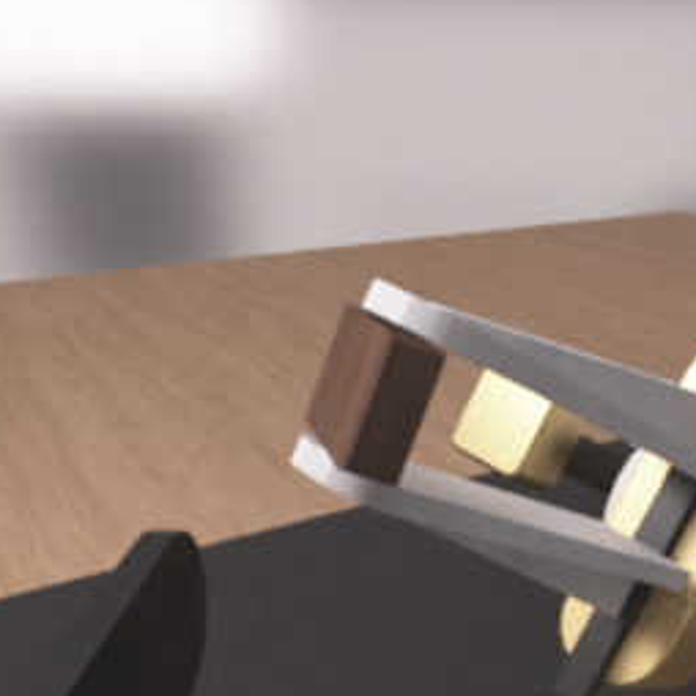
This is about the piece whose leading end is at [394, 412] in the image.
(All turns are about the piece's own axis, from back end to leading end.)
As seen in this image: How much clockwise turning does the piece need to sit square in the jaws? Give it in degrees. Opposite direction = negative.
+6
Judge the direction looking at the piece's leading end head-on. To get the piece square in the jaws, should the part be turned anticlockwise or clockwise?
clockwise
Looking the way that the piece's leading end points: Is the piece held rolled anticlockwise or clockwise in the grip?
clockwise
